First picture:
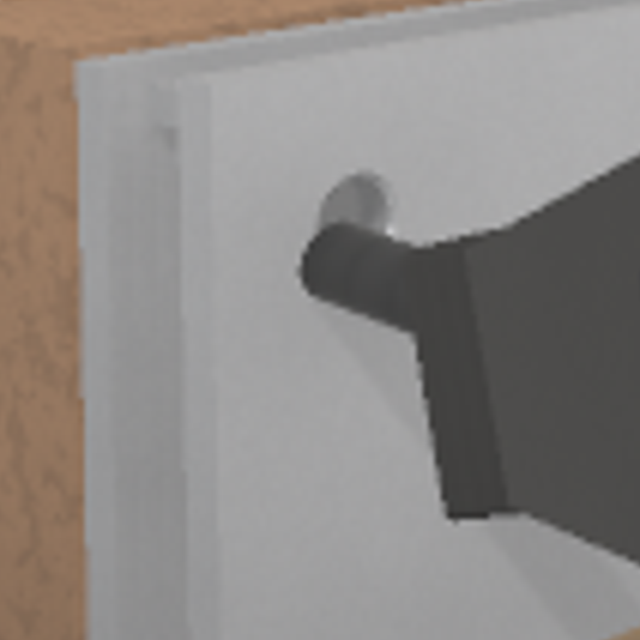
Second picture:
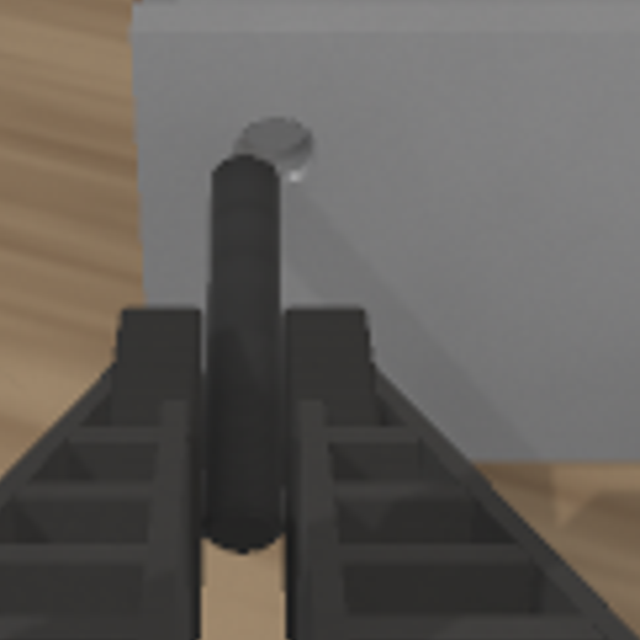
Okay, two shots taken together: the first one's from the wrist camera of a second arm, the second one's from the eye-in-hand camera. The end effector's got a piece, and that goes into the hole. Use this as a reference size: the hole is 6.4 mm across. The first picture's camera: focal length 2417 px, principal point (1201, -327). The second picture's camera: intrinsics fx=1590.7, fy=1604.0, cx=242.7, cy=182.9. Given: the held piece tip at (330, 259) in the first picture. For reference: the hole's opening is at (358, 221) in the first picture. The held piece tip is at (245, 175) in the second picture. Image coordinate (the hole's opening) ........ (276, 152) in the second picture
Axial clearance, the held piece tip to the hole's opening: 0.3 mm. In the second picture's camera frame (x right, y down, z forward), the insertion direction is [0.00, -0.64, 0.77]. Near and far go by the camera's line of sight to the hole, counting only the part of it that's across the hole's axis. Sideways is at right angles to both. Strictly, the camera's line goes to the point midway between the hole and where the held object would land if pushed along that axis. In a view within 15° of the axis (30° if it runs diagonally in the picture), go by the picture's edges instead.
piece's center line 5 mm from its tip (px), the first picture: (369, 273)
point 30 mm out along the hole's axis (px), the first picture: (611, 276)
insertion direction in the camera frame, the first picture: [-0.81, 0.00, 0.59]
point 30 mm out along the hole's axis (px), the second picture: (282, 408)
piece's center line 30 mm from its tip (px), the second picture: (243, 452)
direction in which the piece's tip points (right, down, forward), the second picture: [0.01, -0.69, 0.72]
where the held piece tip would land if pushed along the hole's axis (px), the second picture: (245, 173)
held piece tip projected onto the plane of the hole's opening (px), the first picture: (328, 258)
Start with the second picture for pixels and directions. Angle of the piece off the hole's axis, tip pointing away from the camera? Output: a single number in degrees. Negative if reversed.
-4
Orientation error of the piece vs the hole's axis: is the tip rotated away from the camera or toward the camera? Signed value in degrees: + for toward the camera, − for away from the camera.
4
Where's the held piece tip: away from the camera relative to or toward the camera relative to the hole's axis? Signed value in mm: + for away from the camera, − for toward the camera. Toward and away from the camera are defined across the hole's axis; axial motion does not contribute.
2.3
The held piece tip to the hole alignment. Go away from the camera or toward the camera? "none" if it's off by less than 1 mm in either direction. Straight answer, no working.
toward
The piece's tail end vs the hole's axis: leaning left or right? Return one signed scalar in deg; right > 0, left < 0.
0
